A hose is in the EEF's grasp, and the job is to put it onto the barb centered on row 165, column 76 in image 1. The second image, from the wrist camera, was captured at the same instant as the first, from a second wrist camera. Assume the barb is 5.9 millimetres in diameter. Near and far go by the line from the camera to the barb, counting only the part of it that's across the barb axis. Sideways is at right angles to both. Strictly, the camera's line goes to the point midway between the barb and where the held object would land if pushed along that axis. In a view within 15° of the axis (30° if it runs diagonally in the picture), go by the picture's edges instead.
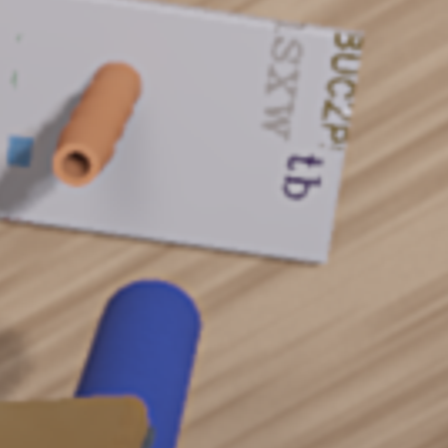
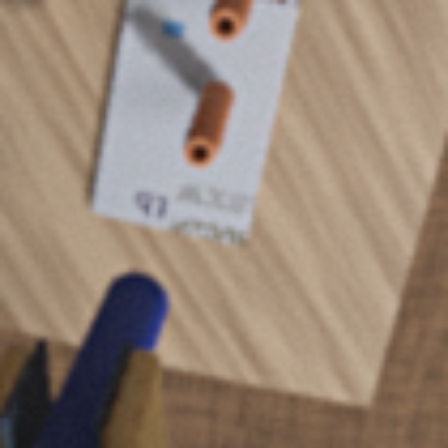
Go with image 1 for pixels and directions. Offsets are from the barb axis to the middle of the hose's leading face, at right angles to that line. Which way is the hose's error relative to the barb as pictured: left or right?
Right
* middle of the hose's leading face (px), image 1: [151, 323]
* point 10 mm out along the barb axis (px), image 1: [57, 202]
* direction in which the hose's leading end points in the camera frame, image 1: [-0.05, -0.25, 0.97]
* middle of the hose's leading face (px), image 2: [137, 299]
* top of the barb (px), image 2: [199, 153]
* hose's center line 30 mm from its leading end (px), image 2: [85, 429]
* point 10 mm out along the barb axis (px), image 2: [190, 180]
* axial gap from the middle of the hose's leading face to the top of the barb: 26.1 mm
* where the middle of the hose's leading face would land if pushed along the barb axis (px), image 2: [166, 216]
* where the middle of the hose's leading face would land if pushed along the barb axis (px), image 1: [186, 209]
